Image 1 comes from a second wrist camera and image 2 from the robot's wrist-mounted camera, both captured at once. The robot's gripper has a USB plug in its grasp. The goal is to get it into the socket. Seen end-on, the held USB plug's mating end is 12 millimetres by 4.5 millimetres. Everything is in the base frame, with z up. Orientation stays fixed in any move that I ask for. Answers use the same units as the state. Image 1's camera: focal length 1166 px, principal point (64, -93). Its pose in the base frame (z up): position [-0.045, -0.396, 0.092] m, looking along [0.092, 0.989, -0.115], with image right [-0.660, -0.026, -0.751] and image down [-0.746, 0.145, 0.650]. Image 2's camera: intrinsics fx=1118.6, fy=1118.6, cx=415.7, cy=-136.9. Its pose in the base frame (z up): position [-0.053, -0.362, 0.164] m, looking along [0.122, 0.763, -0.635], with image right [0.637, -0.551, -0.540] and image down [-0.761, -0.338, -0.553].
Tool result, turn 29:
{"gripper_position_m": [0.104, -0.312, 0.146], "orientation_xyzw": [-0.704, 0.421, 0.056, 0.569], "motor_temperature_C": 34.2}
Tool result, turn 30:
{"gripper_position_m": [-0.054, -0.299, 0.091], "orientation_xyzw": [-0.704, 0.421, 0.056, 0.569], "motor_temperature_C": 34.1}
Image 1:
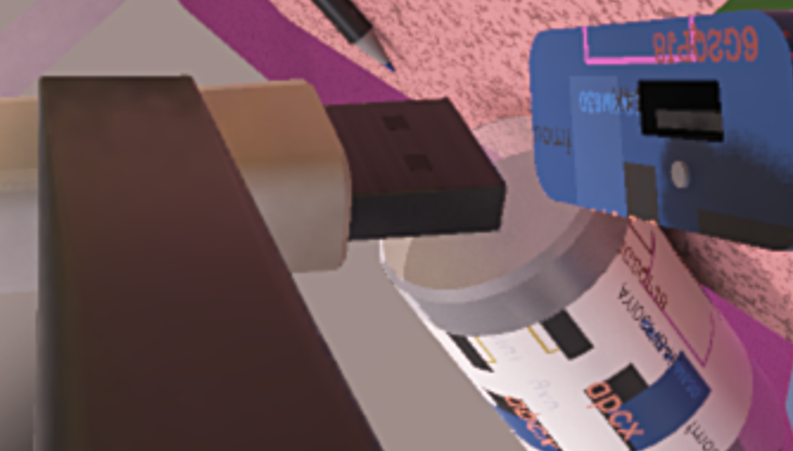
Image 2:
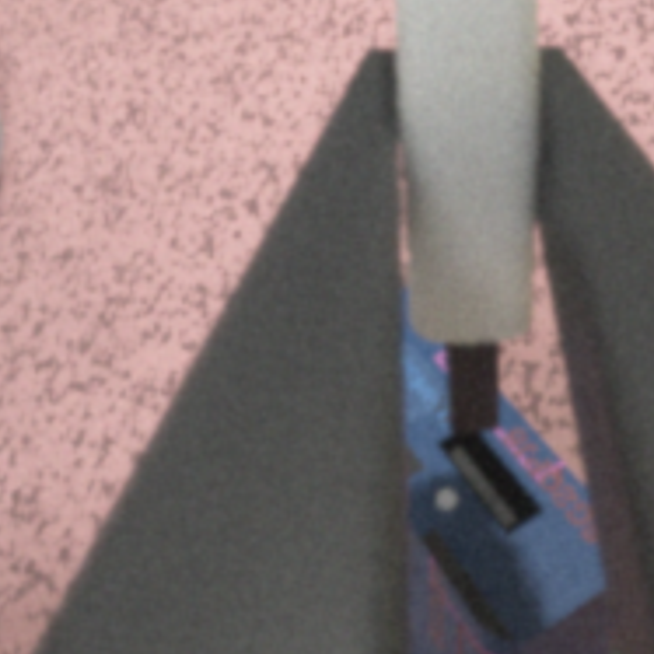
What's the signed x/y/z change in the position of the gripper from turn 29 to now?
[-0.158, 0.013, -0.055]

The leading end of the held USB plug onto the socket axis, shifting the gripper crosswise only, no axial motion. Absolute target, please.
[-0.051, -0.298, 0.088]
